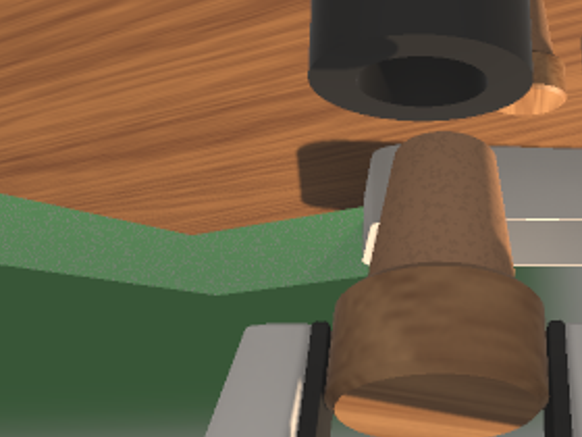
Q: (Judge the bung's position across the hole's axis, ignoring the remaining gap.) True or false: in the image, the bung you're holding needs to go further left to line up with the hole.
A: True

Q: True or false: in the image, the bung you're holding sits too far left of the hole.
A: False

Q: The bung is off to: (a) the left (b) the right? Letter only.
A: b

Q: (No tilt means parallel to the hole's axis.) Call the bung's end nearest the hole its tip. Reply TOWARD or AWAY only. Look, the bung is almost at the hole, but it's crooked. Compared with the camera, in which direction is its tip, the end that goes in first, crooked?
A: AWAY

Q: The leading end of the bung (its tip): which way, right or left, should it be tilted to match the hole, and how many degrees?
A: Left, 2°

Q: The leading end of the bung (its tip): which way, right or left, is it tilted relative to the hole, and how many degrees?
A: Right, 2°

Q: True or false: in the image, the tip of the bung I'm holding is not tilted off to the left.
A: True

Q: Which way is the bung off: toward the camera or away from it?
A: Toward the camera, 3.1 mm.
